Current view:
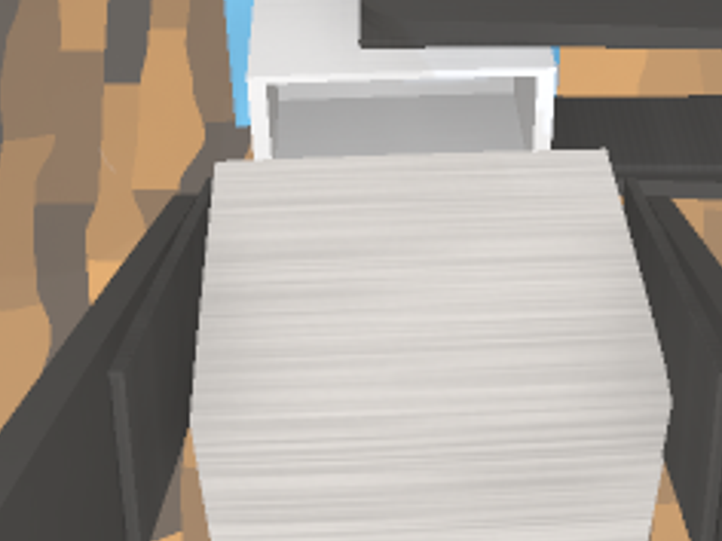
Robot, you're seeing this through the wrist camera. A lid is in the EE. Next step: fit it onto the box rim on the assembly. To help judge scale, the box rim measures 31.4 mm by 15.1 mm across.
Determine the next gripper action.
It's lined up and straight, so slide it straight on.
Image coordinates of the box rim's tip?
(402, 132)
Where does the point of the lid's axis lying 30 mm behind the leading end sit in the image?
(431, 475)
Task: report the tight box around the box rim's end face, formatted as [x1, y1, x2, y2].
[246, 67, 556, 195]
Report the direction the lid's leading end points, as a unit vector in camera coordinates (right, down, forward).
[-0.05, -0.66, 0.75]
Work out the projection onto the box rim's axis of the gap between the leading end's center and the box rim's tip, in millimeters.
17 mm
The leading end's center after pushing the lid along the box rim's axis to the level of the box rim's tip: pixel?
(403, 133)
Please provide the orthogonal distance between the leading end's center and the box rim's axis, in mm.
0 mm
